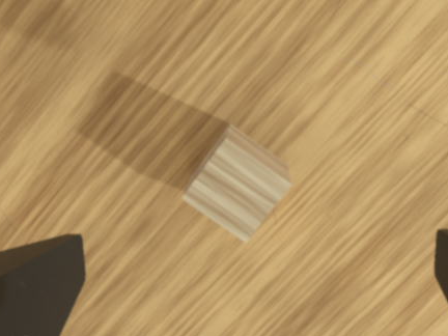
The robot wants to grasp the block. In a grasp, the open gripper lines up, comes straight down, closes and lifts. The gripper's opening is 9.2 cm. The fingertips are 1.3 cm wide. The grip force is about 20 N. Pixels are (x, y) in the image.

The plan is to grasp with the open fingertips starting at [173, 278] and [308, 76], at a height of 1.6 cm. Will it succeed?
Yes.
